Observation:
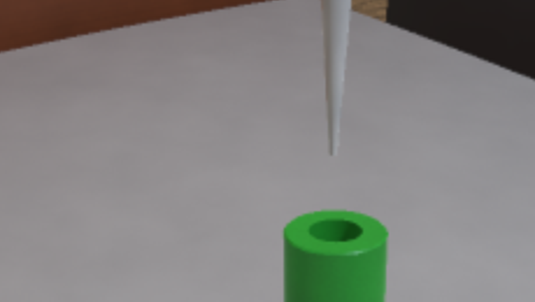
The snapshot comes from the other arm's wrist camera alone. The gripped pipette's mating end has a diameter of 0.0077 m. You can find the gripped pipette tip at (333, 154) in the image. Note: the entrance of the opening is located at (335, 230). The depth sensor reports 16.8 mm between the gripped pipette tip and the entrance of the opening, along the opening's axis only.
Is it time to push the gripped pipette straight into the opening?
Yes. It's lined up and straight, so guide it straight in.
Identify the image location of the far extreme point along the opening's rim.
(335, 219)
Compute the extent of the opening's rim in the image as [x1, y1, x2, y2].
[308, 219, 362, 242]
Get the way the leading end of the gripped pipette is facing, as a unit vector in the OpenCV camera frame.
[-0.05, 0.91, 0.41]
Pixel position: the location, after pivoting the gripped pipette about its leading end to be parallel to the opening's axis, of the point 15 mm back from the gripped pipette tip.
(334, 81)
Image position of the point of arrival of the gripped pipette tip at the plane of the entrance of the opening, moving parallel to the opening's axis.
(331, 230)
